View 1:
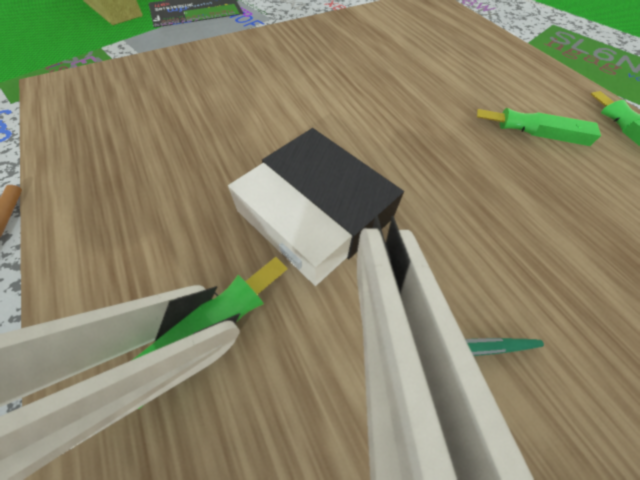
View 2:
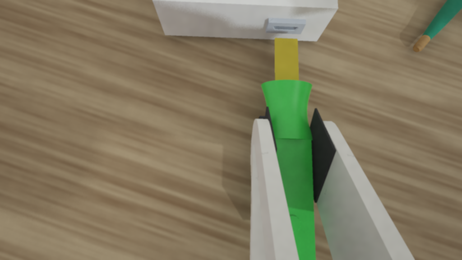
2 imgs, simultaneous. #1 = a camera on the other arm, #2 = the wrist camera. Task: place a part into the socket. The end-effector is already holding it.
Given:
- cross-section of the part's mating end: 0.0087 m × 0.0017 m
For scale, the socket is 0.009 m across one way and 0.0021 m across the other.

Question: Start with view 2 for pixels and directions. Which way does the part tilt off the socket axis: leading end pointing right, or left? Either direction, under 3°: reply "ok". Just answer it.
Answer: ok
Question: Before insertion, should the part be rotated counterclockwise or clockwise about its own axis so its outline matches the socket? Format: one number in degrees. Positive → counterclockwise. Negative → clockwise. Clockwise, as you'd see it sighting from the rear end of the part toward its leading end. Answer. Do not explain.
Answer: 0
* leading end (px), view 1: (281, 263)
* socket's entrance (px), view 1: (289, 257)
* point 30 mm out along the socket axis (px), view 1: (237, 300)
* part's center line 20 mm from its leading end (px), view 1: (247, 291)
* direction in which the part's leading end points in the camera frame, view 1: [0.71, -0.60, 0.37]
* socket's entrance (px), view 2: (285, 28)
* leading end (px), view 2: (285, 39)
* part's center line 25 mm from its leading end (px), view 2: (286, 103)
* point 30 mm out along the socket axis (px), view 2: (286, 104)
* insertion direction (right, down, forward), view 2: [0.02, -0.98, 0.21]
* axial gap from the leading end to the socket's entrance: 5 mm
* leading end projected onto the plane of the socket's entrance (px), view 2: (285, 28)
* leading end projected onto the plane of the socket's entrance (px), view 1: (289, 257)
